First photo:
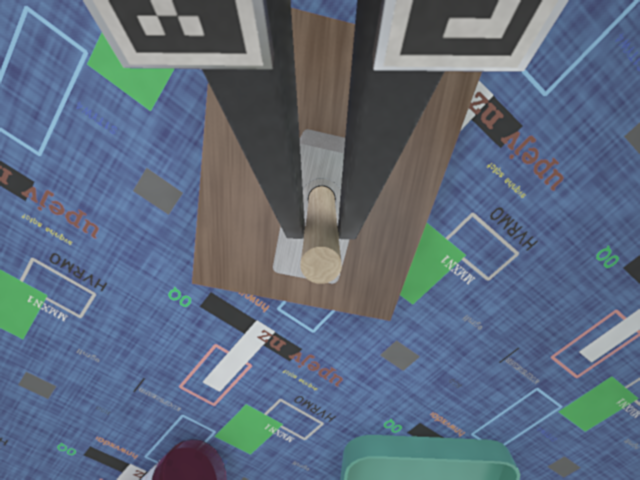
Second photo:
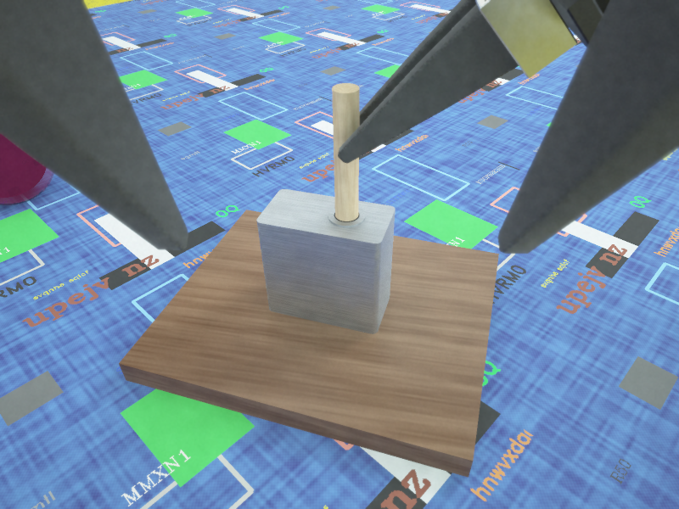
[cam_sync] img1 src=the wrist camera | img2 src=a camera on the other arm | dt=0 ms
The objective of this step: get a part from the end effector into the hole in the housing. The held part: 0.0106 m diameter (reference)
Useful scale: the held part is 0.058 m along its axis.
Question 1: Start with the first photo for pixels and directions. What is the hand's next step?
It's lined up and straight, so guide it straight in.

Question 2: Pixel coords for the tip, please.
[321, 199]

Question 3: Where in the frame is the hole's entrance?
[321, 199]

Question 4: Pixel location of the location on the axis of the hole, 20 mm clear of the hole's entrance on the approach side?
[321, 215]

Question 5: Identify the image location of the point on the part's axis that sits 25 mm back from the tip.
[321, 220]

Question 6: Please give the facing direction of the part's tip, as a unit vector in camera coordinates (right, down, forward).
[0.01, -0.40, 0.92]

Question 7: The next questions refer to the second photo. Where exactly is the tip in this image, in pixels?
[346, 214]

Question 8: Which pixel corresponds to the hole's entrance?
[346, 214]

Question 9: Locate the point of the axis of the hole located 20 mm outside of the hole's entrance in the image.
[346, 176]

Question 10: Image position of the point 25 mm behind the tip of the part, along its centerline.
[346, 165]

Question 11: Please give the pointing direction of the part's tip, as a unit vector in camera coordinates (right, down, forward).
[0.01, 0.78, 0.62]

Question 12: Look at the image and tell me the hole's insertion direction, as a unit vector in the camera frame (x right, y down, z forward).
[0.01, 0.78, 0.62]

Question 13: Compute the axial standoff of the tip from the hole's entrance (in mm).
0

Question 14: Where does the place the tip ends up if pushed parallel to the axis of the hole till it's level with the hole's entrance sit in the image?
[346, 214]

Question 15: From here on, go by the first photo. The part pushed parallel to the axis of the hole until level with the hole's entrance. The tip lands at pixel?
[321, 199]
